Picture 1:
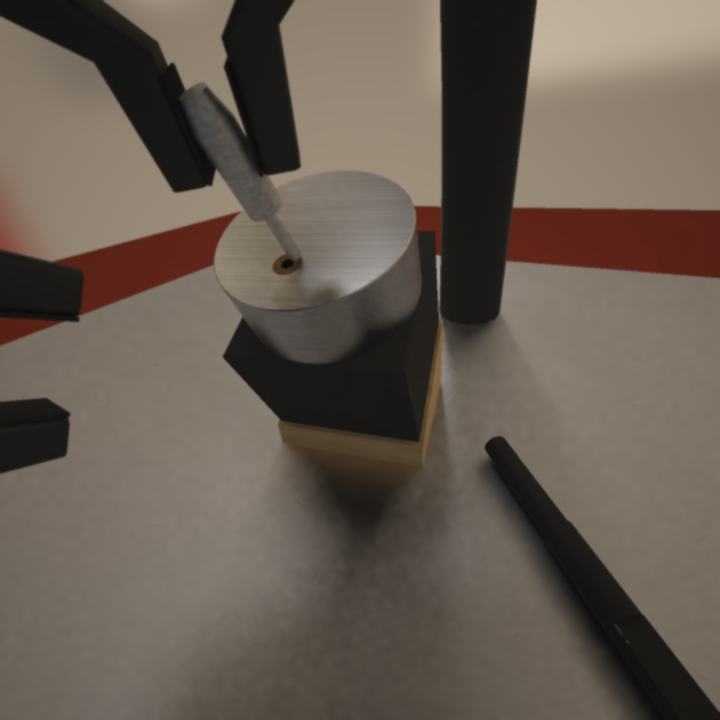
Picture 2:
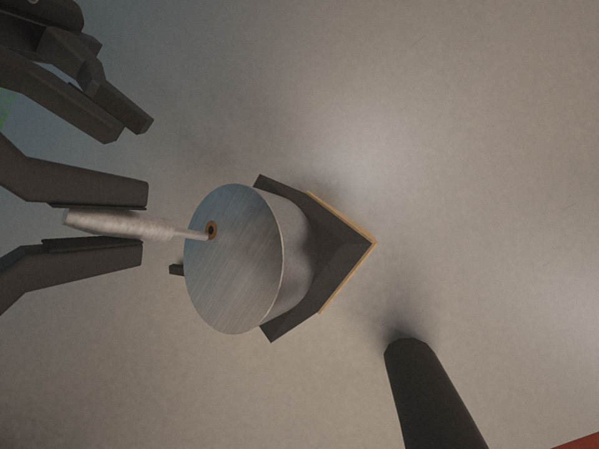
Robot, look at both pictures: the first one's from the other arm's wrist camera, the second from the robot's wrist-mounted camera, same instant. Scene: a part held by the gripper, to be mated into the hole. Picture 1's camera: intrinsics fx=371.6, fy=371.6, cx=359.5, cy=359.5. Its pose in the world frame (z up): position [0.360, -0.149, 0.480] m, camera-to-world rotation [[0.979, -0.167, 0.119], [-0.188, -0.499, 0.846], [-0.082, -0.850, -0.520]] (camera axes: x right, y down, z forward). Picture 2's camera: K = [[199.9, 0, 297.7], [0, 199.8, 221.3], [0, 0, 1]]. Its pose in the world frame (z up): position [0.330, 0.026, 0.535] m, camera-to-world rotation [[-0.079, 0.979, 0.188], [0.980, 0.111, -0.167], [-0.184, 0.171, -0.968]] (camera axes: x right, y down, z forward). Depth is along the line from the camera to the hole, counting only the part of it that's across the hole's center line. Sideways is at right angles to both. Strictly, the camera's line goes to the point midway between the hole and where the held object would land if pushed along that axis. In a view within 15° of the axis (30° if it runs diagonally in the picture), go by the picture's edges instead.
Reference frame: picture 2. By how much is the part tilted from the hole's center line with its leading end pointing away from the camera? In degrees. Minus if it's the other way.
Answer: 0
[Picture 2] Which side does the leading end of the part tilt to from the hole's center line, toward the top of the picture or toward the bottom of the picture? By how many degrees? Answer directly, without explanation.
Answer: 7 deg down
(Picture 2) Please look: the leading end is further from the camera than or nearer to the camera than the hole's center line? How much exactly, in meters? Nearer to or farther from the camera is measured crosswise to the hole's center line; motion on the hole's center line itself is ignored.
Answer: 0.0006 m further
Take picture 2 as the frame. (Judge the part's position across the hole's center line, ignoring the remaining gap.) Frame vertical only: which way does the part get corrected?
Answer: Toward the top
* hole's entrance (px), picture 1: [287, 263]
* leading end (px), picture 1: [296, 256]
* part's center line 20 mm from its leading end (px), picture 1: [261, 202]
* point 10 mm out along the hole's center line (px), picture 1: [274, 237]
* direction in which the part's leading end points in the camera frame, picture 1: [0.31, 0.49, 0.81]
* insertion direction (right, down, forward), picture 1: [0.20, 0.54, 0.82]
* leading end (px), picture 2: [206, 236]
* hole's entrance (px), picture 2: [210, 230]
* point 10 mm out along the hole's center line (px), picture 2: [191, 229]
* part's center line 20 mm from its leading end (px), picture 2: [163, 229]
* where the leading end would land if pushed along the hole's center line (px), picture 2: [209, 236]
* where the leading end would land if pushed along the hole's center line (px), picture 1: [297, 260]
